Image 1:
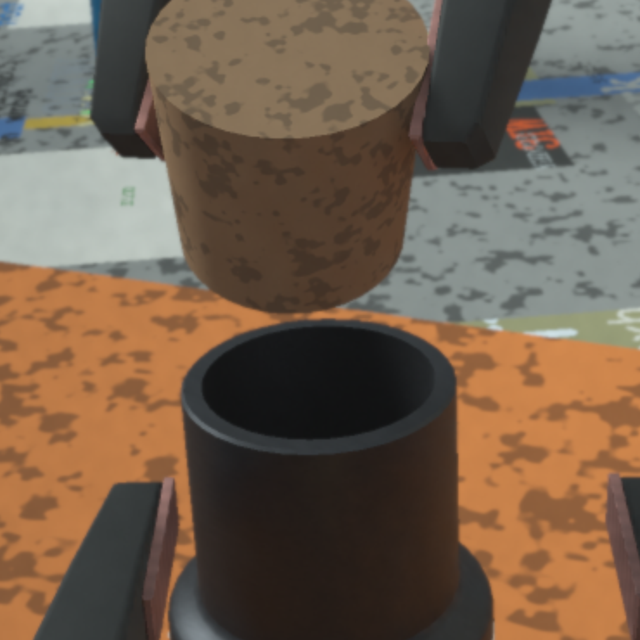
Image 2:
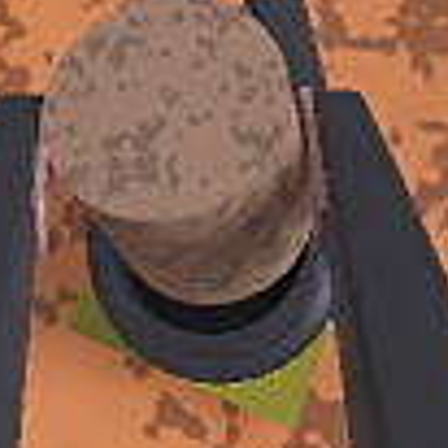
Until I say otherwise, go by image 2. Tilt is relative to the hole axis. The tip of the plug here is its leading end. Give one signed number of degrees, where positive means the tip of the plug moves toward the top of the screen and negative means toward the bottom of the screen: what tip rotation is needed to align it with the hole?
19.9

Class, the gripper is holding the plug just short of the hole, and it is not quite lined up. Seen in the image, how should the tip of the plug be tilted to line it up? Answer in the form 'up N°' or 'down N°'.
up 19.9°

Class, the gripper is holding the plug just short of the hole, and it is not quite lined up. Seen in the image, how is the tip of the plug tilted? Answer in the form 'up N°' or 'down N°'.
down 19.9°

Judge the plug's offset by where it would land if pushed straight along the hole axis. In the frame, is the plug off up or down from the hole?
up

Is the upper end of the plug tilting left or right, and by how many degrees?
Left, 9.7 degrees

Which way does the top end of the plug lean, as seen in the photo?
Left

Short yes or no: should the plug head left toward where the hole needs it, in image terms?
Yes

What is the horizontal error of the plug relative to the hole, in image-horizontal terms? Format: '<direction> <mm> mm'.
right 1.8 mm

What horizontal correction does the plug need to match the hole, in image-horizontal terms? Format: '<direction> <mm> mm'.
left 1.8 mm
